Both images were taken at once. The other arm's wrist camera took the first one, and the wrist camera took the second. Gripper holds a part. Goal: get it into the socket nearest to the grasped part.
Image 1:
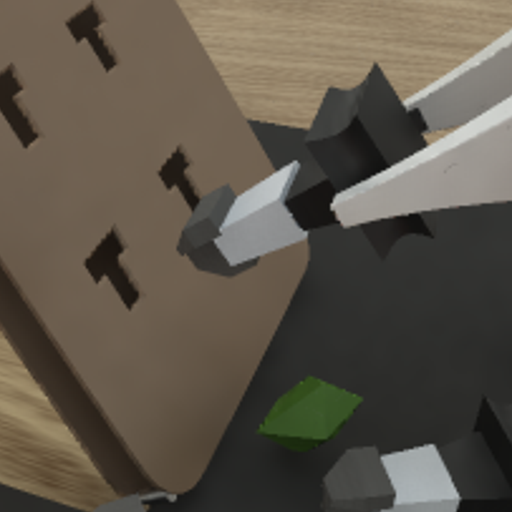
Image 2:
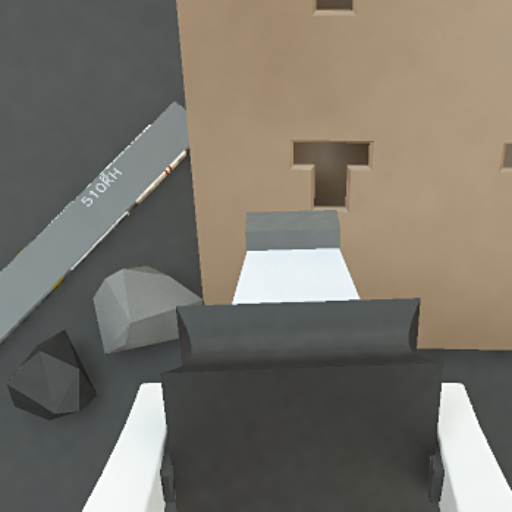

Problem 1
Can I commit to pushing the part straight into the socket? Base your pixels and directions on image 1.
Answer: No. Swing the part's tail end 6 deg toward the bottom of the picture and 2 deg nearer to the camera, pivoting on its tip. Move the part 1.2 mm toward the top of the picture and 9.0 mm further from the camera. Then slide it straight in.
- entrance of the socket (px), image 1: (119, 274)
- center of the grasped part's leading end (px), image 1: (189, 253)
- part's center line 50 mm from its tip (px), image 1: (358, 169)
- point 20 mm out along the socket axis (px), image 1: (178, 253)
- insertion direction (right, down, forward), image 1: [-0.76, 0.29, 0.59]
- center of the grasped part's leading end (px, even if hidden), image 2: (291, 232)
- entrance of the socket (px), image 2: (330, 177)
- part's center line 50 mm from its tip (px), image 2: (300, 400)
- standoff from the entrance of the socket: 28.9 mm
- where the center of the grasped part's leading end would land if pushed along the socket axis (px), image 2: (296, 169)
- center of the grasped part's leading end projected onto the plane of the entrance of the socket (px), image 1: (102, 285)
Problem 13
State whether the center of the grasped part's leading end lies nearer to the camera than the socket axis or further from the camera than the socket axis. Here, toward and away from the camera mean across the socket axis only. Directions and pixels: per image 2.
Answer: nearer
